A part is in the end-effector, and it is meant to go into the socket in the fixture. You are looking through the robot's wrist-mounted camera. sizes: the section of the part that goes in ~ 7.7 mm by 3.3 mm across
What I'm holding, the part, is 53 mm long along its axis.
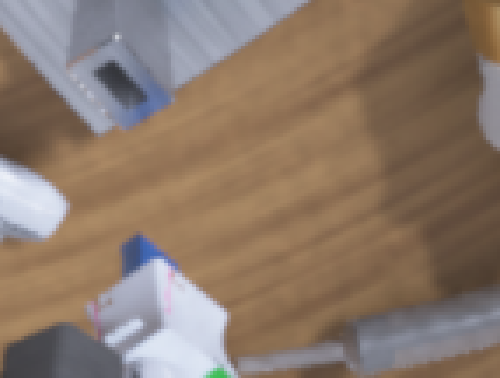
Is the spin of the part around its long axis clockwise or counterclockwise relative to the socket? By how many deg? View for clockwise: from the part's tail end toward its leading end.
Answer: counterclockwise, 5 degrees
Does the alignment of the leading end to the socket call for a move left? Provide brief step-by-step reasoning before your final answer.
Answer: Leading end at (149, 254), socket at (120, 85)
Gap along the axis ≈ 15.4 mm
Pushed straight in, it lands at (147, 193)
Its miss has a component of 24.7 px right
Scale that way ≈ 6.96 px/mm
Offset = 24.7 / 6.96 = 3.5 mm
So: yes
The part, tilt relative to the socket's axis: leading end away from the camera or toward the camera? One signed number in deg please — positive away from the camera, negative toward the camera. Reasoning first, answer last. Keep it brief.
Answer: If it were straight, the part would be seen about 39° from end-on
It's seen about 29° from end-on
Its tail end leans 39 - 29 = 10° toward the camera, so its leading end points away from the camera
So: 10
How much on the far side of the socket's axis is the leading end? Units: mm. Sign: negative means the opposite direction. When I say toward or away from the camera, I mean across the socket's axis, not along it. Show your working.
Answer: Leading end at (149, 254), socket at (120, 85)
Gap along the axis ≈ 15.4 mm
Pushed straight in, it lands at (147, 193)
Its miss has a component of 108.2 px away from the camera
Scale that way ≈ 5.47 px/mm
Offset = 108.2 / 5.47 = 19.8 mm
So: 19.8
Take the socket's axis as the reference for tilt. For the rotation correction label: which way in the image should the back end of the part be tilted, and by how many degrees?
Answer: Left, 2°
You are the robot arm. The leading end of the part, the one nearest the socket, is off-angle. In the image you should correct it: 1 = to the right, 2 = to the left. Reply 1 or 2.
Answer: 1
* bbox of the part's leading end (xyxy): [120, 230, 178, 277]
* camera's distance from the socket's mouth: 13.4 cm
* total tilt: 10 degrees
